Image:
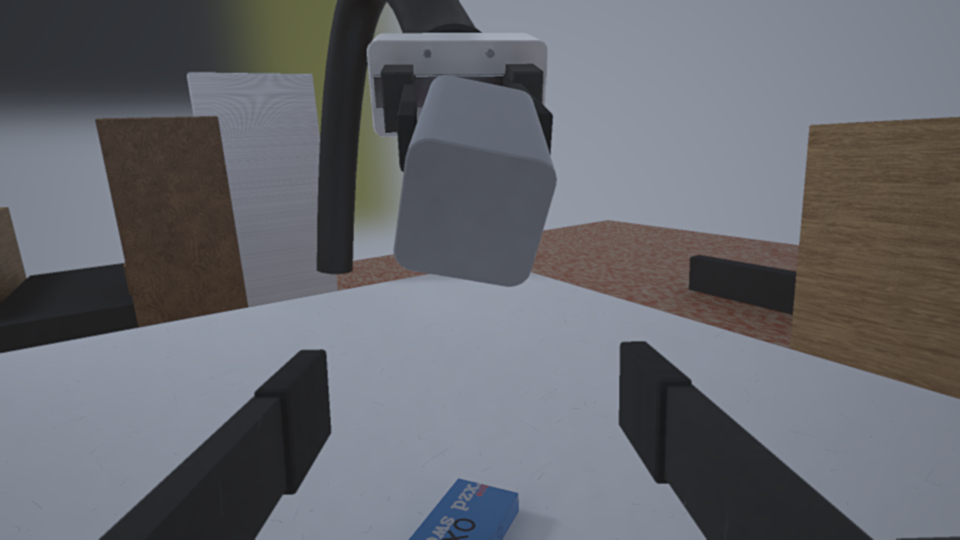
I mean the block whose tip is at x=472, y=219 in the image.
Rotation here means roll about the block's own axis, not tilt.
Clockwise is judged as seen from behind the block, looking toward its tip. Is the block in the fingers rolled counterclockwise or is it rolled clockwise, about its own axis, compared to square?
counterclockwise
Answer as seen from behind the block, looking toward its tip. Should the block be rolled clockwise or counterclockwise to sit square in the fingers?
clockwise
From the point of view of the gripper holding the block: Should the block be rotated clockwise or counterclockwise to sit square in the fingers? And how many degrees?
clockwise, 11°
